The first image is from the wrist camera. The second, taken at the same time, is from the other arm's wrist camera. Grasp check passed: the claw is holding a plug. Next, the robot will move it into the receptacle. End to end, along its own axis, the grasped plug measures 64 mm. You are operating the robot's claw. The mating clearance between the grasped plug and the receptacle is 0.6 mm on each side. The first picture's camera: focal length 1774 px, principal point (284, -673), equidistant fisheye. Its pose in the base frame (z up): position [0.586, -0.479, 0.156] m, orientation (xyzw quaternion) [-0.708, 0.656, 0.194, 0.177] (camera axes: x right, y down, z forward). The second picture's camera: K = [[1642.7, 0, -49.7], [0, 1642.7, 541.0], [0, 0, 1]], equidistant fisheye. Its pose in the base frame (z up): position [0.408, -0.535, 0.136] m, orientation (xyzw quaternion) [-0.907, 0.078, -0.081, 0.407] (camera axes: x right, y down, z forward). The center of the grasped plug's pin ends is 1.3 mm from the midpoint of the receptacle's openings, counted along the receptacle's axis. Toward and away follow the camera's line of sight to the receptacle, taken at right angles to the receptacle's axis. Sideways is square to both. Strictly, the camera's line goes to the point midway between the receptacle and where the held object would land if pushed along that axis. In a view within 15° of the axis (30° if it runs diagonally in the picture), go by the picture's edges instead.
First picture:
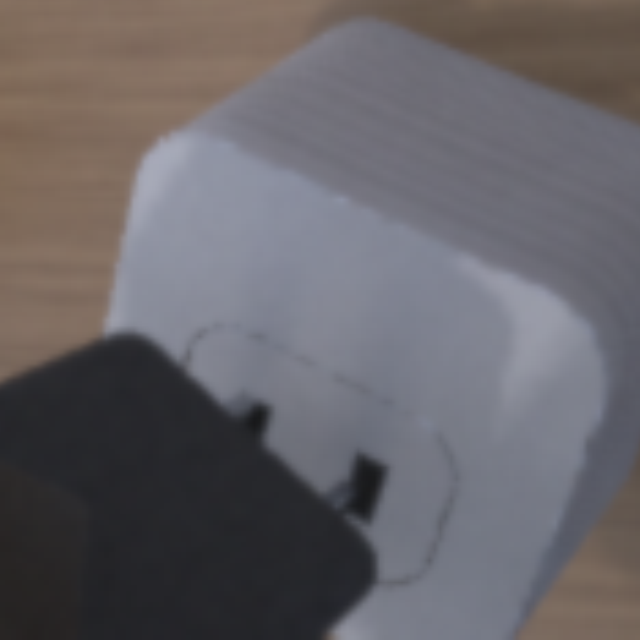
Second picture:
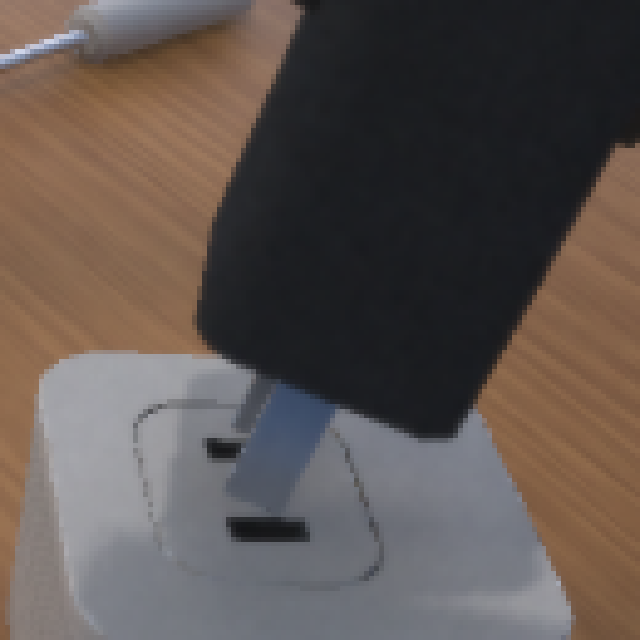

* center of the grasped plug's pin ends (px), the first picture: (283, 459)
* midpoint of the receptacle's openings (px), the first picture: (305, 459)
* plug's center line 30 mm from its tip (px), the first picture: (105, 574)
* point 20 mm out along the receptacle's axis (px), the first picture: (189, 570)
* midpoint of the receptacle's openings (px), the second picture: (256, 488)
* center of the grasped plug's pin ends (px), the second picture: (254, 469)
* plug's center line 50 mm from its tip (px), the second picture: (464, 41)
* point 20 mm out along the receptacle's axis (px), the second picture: (296, 328)
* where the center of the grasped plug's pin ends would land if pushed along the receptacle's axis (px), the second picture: (251, 478)
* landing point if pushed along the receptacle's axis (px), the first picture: (290, 452)

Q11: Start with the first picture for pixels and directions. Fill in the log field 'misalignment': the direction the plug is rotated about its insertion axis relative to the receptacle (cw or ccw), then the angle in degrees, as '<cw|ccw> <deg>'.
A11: cw 16

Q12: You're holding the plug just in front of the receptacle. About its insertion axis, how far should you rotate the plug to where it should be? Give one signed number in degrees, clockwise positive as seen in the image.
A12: -16°

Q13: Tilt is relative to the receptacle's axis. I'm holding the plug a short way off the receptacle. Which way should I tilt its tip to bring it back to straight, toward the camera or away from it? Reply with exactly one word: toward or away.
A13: toward

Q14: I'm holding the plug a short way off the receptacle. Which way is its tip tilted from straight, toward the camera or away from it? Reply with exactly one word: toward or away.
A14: away

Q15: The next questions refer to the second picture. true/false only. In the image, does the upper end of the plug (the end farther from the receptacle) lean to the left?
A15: false

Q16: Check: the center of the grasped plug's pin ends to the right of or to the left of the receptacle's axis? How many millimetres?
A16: left, 0.7 mm
